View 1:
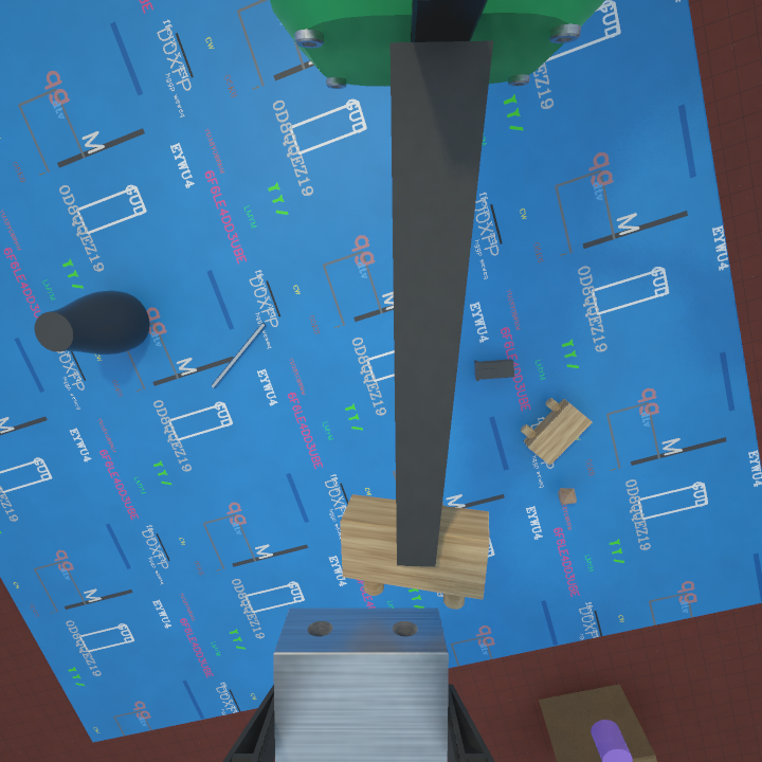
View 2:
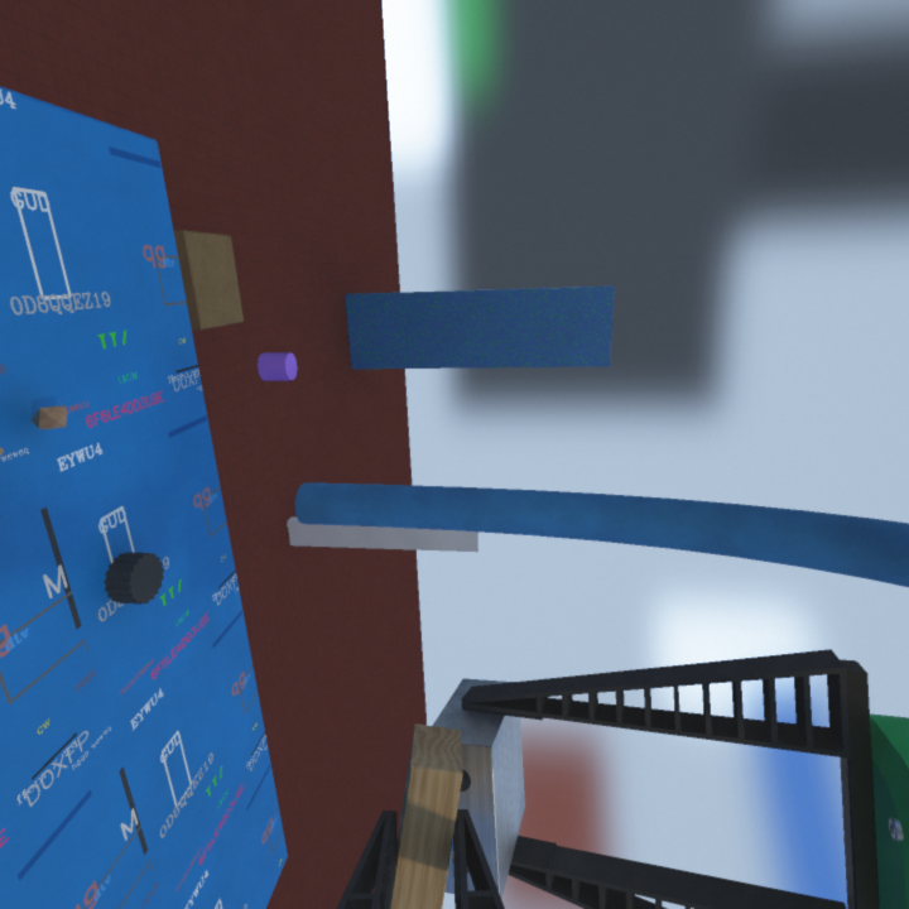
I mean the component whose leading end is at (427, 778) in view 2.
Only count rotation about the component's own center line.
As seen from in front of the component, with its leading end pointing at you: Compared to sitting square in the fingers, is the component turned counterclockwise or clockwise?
counterclockwise
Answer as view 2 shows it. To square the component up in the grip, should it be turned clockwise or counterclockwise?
counterclockwise
